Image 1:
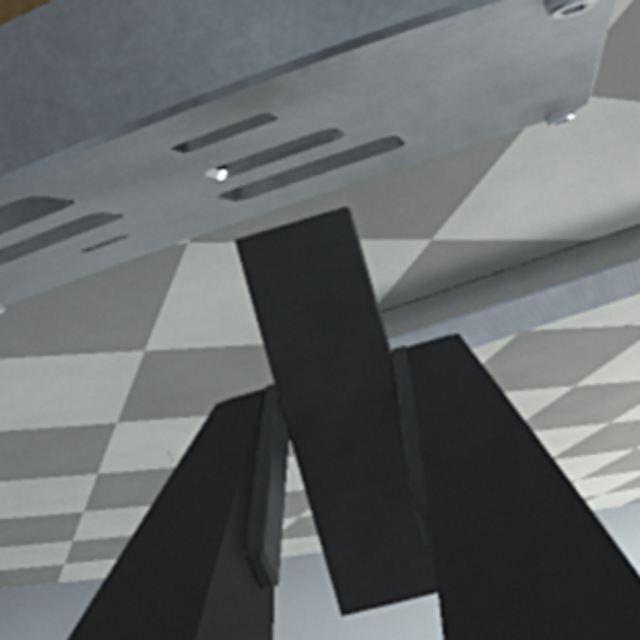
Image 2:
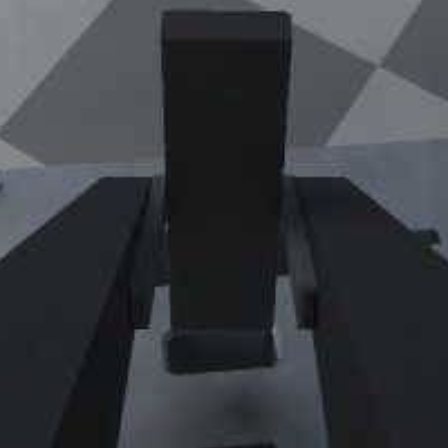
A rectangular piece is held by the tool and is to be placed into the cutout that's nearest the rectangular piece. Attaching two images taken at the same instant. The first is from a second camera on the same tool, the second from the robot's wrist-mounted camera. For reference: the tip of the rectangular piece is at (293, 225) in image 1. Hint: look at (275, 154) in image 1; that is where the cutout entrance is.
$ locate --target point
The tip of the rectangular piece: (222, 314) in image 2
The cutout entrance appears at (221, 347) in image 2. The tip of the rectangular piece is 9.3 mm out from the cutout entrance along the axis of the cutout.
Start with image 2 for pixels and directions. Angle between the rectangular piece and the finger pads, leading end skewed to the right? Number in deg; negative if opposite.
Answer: -1
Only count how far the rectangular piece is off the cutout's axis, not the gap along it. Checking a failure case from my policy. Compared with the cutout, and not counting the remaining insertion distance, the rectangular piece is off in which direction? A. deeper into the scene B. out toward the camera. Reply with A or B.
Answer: B
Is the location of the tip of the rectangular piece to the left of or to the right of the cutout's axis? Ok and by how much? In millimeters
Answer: Right, 0.1 mm
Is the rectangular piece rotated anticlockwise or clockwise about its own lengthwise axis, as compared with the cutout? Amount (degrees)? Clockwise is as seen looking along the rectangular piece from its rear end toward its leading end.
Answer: Clockwise, 6°
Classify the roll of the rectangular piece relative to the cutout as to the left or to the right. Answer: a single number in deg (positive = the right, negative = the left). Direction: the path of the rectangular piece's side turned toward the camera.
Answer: -6
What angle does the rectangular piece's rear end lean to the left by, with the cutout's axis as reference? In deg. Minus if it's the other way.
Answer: -1
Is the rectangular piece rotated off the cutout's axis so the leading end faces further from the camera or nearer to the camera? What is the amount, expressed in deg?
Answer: Further, 1°
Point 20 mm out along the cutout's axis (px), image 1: (322, 309)
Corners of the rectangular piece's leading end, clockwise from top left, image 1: (232, 240), (347, 205), (352, 211), (243, 243)
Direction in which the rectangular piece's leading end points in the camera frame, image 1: [-0.27, -0.96, -0.01]
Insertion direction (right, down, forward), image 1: [-0.29, -0.96, -0.03]
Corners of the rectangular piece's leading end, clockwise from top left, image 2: (171, 298), (272, 299), (273, 330), (170, 330)
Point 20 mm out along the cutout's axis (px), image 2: (220, 247)
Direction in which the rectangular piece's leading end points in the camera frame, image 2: [-0.01, 0.76, 0.65]
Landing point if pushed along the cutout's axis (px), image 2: (222, 359)
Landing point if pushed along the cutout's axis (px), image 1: (271, 151)
